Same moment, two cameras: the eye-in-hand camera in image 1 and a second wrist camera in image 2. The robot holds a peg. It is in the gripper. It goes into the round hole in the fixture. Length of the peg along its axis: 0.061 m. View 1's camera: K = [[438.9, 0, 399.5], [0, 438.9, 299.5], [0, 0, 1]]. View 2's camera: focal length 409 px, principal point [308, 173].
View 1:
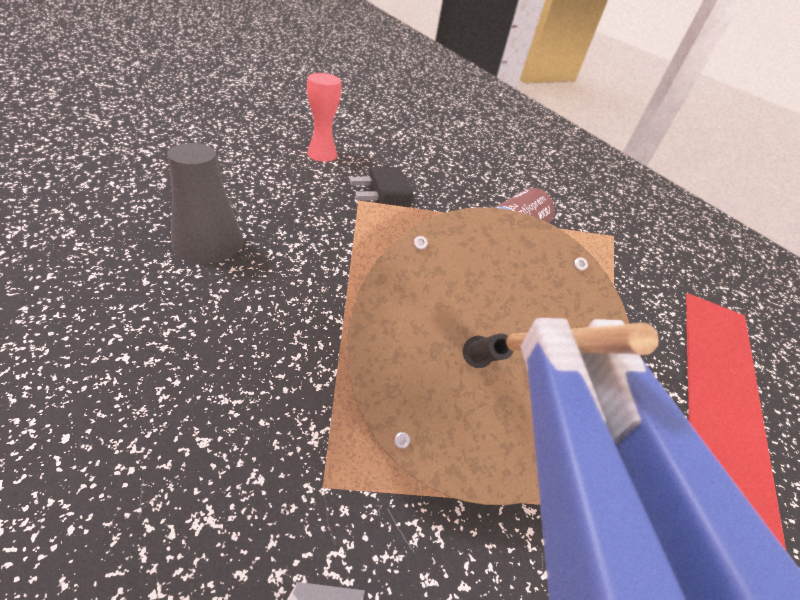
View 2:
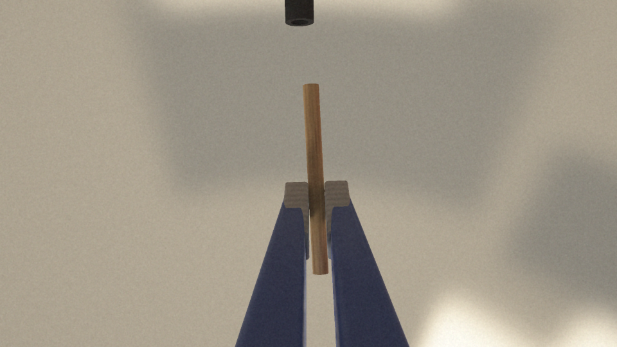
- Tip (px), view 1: [514, 342]
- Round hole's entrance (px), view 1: [501, 346]
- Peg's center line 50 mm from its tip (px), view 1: [606, 339]
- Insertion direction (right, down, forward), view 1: [-0.11, 0.18, 0.98]
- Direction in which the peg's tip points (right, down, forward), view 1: [-0.09, 0.11, 0.99]
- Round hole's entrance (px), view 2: [299, 22]
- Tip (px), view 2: [310, 85]
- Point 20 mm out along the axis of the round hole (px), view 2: [301, 85]
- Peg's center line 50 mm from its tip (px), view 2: [318, 239]
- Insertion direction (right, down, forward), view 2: [-0.03, -1.00, -0.08]
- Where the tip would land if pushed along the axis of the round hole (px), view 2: [308, 21]
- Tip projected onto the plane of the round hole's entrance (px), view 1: [493, 347]

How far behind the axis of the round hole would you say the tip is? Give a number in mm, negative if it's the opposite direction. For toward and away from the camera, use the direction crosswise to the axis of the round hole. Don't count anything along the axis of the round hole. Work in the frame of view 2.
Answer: 0

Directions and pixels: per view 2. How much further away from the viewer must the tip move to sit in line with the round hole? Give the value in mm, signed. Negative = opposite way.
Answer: 0

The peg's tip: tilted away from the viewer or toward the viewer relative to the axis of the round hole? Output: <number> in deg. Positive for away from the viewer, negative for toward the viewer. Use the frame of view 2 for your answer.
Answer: 5

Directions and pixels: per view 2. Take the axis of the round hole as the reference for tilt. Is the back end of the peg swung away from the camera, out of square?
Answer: No
